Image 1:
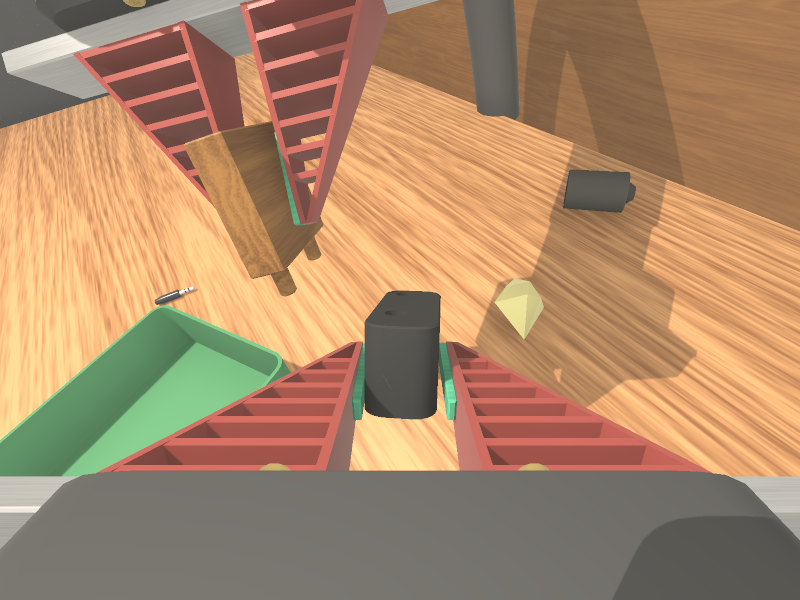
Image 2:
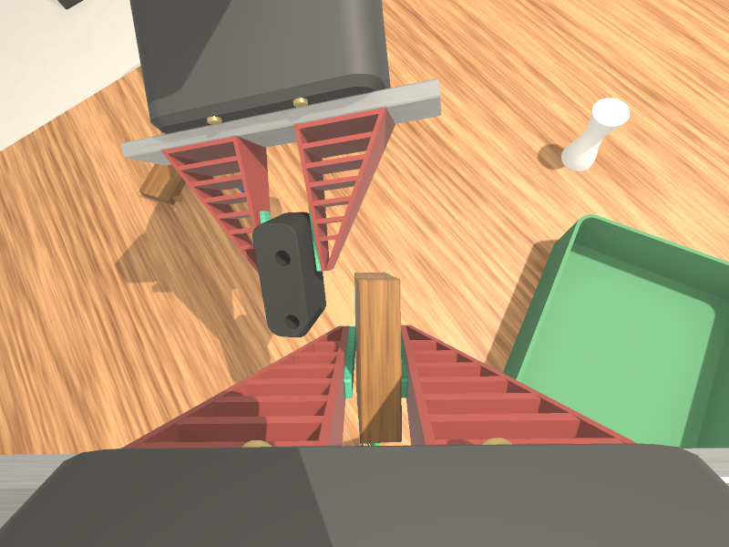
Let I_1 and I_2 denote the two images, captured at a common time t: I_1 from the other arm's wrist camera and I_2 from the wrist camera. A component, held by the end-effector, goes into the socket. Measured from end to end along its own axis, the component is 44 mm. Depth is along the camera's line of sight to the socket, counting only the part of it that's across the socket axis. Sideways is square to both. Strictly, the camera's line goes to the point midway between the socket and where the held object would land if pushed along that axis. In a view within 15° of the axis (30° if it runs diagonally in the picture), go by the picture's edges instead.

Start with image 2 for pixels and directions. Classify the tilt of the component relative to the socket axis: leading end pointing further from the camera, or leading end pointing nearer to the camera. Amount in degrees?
further, 23°
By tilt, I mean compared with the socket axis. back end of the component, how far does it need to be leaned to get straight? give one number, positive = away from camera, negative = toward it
+23°
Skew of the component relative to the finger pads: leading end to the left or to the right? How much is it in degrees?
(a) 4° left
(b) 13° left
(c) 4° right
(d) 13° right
a
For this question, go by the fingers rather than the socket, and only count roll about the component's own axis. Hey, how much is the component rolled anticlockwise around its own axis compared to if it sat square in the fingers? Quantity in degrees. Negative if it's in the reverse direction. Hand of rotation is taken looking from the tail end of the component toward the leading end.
0
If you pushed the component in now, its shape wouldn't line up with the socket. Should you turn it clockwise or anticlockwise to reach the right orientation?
Turn it anticlockwise.
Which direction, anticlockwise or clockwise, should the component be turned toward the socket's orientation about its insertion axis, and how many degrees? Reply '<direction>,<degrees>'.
anticlockwise,2
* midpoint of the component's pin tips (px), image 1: [303, 274]
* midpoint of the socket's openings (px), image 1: [401, 302]
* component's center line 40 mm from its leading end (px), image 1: [246, 145]
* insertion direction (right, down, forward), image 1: [-0.02, 0.98, 0.18]
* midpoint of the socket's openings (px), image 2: [287, 291]
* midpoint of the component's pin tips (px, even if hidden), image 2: [368, 325]
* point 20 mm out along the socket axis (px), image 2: [262, 314]
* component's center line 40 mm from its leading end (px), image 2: [378, 357]
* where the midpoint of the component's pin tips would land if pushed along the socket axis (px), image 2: [372, 318]
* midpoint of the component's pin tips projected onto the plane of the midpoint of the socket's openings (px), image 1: [304, 292]
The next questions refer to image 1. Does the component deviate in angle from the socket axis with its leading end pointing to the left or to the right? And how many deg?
right, 19°
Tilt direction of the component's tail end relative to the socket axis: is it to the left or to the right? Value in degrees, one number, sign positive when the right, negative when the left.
-19
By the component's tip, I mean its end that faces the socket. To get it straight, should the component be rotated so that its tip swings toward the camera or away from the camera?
Toward the camera
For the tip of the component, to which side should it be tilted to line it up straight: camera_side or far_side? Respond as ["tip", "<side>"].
["tip", "camera_side"]
